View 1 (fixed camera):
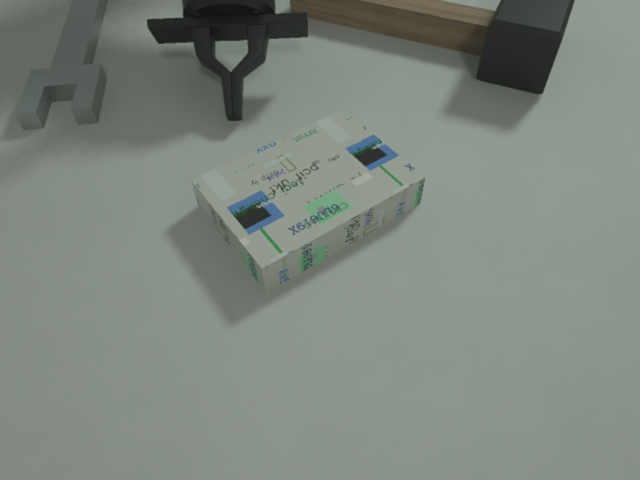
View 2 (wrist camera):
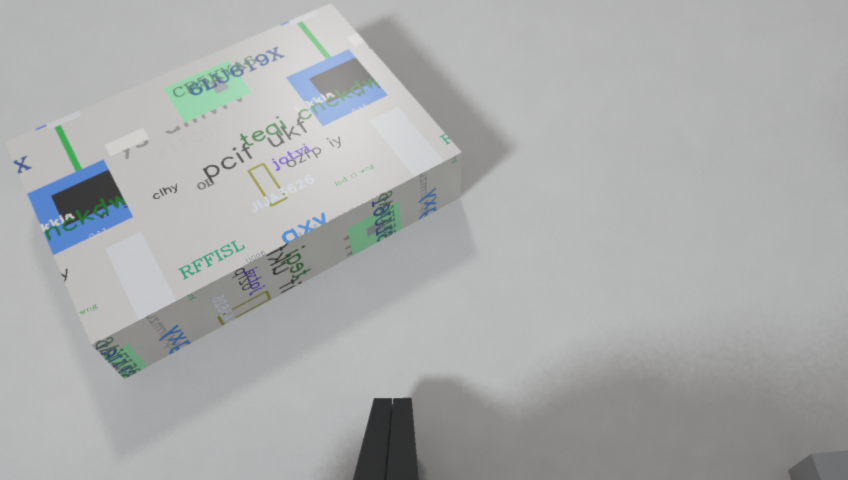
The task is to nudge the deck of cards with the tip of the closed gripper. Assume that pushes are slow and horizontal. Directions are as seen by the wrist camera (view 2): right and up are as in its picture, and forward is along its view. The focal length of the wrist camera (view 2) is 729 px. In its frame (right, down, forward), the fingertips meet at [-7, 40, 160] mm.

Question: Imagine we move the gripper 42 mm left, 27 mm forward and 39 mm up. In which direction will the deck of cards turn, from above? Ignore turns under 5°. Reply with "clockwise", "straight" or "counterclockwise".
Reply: clockwise
